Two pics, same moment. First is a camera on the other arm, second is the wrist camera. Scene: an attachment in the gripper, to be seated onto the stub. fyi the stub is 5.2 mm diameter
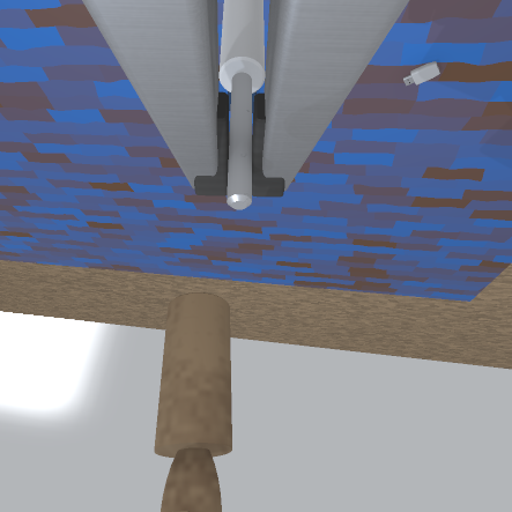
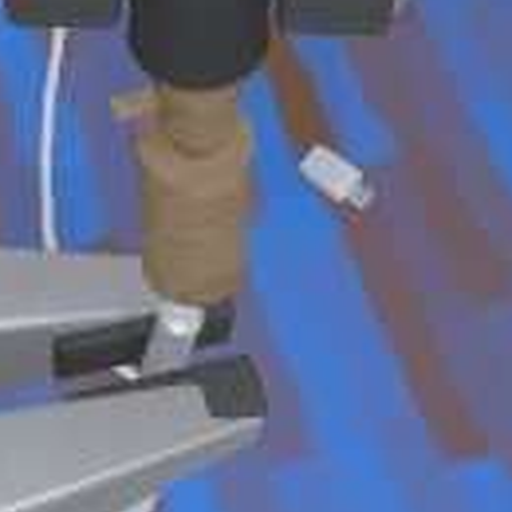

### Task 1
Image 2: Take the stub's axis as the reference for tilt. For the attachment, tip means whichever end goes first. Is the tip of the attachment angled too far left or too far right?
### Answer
Too far right

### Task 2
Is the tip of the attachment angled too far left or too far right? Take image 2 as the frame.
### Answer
Too far right

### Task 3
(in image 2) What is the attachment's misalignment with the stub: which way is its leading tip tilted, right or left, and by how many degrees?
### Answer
Right, 9 degrees

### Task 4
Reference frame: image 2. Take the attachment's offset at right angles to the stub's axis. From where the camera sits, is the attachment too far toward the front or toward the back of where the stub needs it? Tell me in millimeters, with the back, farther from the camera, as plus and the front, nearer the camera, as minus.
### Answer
-8.0 mm

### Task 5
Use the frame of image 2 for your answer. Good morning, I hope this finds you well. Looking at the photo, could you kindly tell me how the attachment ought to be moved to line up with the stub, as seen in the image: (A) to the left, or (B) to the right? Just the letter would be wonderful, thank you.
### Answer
B

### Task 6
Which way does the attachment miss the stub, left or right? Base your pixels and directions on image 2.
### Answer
left

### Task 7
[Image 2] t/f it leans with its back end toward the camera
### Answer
true

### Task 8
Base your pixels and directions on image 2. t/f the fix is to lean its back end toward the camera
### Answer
false
